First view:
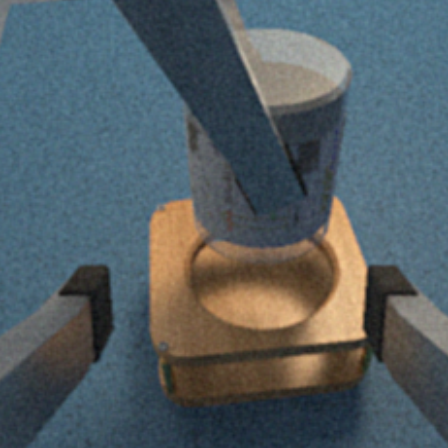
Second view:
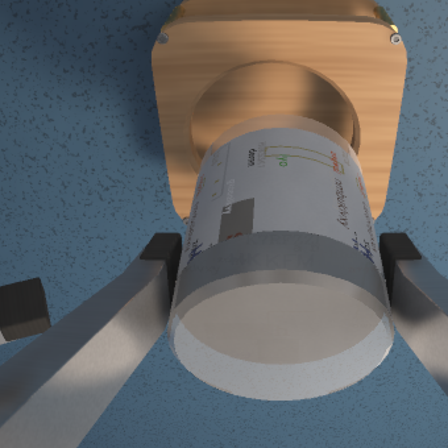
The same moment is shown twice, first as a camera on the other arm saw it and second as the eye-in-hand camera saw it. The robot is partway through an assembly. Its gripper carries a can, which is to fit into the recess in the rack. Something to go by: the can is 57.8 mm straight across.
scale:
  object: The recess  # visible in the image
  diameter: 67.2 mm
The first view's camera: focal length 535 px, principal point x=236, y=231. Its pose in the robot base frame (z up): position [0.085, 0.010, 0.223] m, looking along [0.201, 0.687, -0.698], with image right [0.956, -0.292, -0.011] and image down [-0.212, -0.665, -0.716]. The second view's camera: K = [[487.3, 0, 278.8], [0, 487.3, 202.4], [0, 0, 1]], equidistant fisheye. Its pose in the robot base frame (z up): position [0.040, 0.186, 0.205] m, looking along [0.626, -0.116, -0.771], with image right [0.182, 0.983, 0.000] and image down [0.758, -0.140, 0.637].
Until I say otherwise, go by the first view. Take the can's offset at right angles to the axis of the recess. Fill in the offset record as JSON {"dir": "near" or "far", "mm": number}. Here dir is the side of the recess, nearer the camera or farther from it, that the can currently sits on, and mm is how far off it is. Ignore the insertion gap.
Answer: {"dir": "far", "mm": 3.3}
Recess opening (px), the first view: x=261, y=265
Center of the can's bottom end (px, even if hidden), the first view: x=261, y=217
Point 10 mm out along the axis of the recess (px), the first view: x=262, y=250
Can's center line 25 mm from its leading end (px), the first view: x=262, y=170
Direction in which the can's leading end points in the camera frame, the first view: [0.01, 0.72, 0.70]
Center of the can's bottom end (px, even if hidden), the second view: x=280, y=182
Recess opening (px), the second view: x=271, y=142
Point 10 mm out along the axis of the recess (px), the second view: x=271, y=156
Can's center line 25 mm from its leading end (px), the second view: x=280, y=230
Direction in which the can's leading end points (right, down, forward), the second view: [0.00, -0.64, 0.77]
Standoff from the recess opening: 2.69 cm
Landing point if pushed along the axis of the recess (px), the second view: x=280, y=142
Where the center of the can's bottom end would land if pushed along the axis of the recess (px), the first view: x=260, y=260

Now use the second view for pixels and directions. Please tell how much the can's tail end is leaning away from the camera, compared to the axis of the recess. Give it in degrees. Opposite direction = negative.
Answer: 0.0
